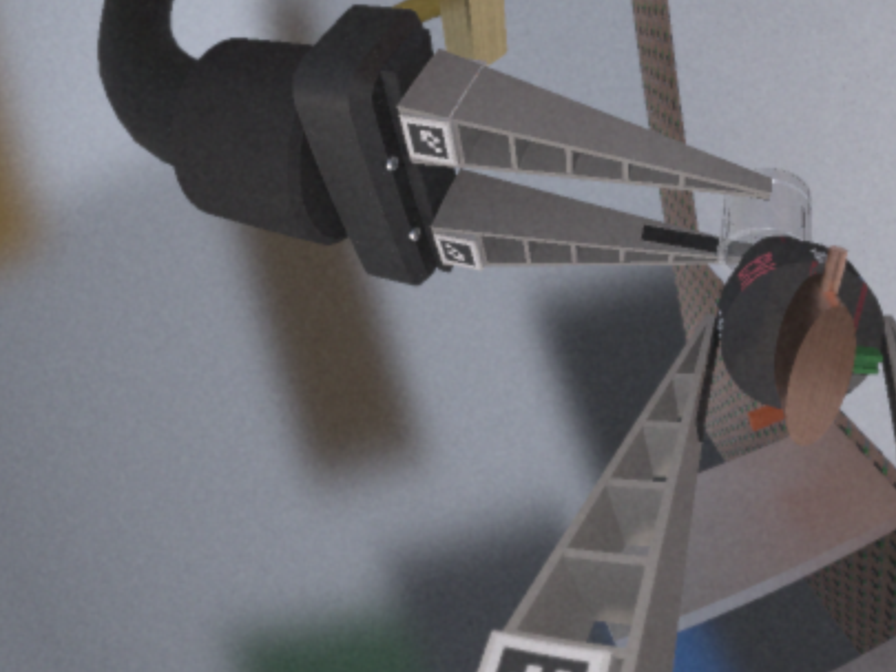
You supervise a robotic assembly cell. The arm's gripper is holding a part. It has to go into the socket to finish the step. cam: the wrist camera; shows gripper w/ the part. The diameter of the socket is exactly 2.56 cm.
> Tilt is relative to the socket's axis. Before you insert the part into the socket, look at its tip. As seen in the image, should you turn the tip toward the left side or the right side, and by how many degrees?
The right side, 8 degrees
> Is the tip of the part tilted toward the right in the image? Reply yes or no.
no
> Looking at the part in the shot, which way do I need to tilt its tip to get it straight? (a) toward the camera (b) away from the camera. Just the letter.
a
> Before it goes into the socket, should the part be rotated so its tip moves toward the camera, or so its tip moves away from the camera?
It should be rotated so its tip moves toward the camera.
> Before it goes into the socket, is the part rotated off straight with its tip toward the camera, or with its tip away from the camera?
It's rotated with its tip away from the camera.
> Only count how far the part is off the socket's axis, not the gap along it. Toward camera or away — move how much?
3.0 mm away from the camera.
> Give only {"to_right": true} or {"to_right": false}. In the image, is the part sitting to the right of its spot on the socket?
{"to_right": true}
